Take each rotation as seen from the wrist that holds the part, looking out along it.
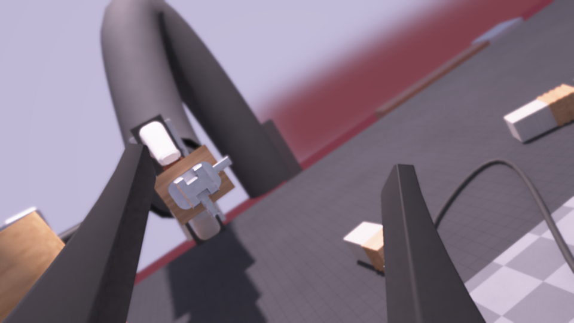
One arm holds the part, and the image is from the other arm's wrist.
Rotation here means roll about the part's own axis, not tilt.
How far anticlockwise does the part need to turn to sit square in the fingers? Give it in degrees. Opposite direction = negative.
6
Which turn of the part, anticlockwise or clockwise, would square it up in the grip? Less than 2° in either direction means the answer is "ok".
Anticlockwise
